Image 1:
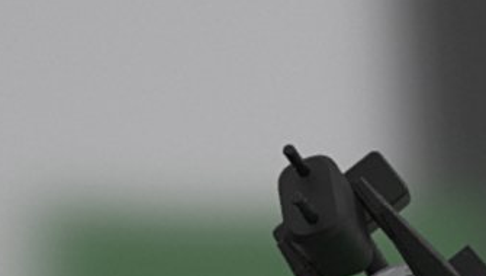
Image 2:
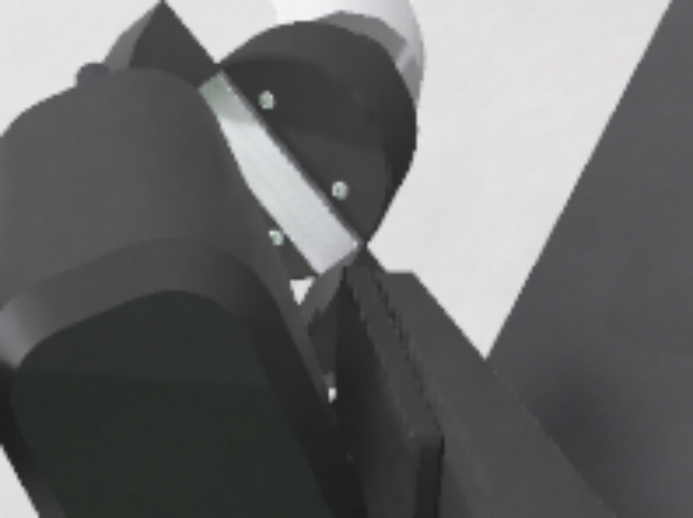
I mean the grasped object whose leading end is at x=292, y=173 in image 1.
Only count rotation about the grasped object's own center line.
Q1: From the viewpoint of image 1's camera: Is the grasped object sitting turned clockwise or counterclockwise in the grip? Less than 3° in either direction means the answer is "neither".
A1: Clockwise
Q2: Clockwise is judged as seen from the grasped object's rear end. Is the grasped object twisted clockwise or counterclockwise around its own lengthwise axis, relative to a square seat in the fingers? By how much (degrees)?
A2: Counterclockwise, 25°
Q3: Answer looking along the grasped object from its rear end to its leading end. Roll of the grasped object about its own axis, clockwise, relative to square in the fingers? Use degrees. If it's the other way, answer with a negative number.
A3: -25
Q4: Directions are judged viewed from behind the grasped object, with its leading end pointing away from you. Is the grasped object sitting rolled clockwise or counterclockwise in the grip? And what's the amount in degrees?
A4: Counterclockwise, 25°
